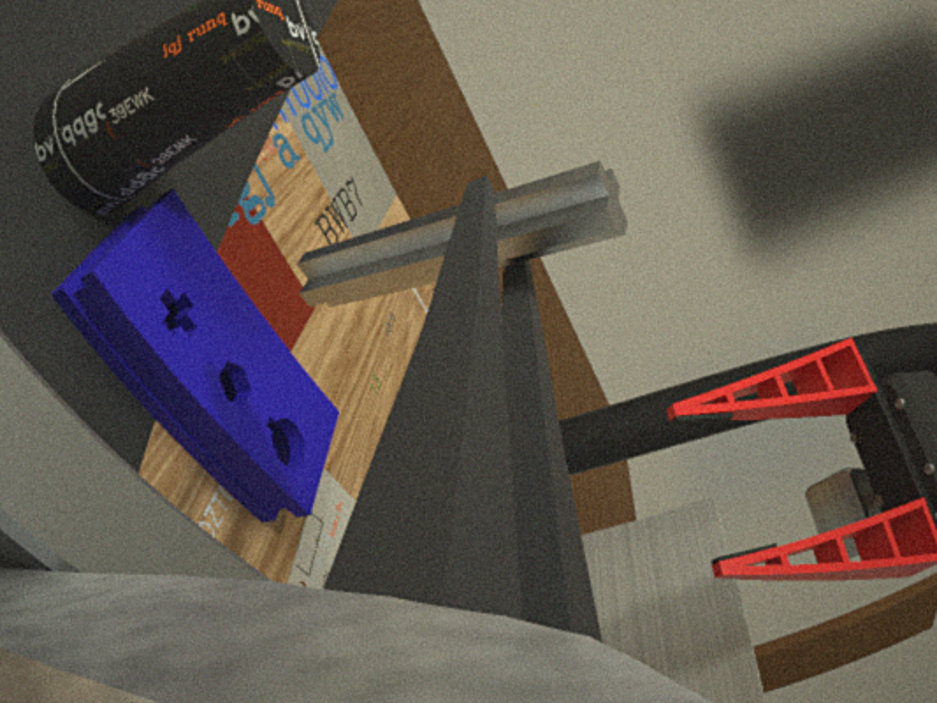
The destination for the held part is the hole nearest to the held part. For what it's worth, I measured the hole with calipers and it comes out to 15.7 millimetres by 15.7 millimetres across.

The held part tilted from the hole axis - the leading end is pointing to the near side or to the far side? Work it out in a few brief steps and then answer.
If it were straight, the held part would be seen about 60° from end-on
It's seen about 46° from end-on
Its back end leans 60 - 46 = 14° to the near side, so its leading end points to the far side
Final answer: far side
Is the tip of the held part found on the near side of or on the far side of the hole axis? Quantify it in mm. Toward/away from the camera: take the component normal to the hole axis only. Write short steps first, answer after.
Leading end at [317, 280], hole at [178, 313]
Gap along the axis ≈ 55.5 mm
Pushed straight in, it lands at [170, 336]
Its miss has a component of 16.3 px to the near side
Scale that way ≈ 2.23 px/mm
Offset = 16.3 / 2.23 = 7.3 mm
Final answer: near side, 7.3 mm
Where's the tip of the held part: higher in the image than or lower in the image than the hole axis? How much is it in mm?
lower, 5.6 mm
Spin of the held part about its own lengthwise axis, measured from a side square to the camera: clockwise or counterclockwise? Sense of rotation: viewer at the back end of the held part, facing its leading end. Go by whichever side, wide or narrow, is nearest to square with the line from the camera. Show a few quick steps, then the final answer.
Across its leading end, its midline runs from [300, 258] to [333, 301]
Square to the camera, that would run from [309, 251] to [325, 308]
So it's rolled about 31° counterclockwise
Final answer: counterclockwise
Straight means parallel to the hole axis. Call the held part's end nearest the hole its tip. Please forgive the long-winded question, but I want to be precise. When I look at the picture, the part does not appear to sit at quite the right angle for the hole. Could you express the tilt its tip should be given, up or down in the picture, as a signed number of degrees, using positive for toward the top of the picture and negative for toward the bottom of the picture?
-4°
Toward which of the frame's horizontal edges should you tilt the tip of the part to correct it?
Toward the bottom edge
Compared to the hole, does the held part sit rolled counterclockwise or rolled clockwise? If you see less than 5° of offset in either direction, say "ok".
ok
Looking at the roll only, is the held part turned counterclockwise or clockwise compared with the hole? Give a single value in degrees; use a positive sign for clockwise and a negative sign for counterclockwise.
-2
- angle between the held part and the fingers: 76°
